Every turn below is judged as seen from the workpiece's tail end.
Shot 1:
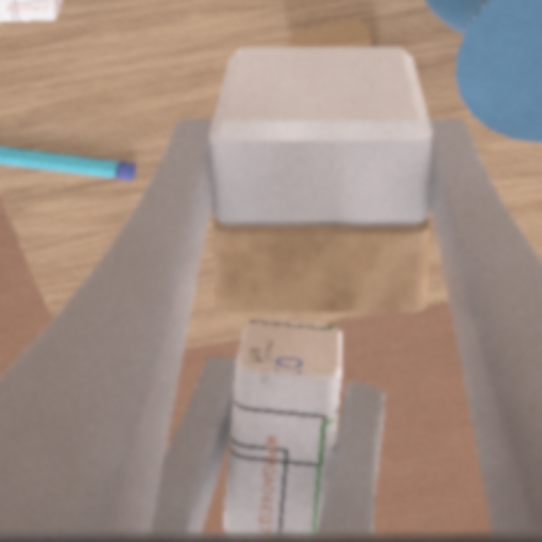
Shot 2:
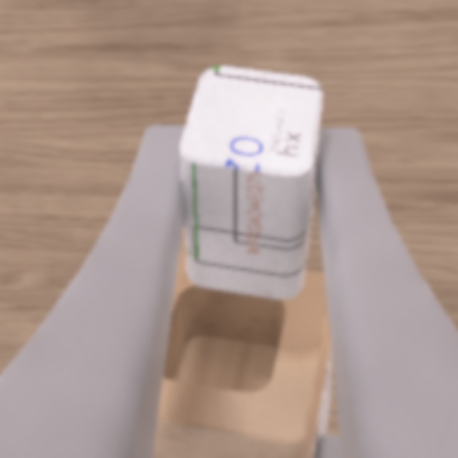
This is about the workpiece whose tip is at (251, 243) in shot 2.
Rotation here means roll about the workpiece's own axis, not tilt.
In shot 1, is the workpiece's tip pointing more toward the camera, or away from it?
toward
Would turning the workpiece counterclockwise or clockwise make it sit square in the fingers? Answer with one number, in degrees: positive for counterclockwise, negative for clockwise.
9
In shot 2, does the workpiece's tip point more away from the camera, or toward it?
away
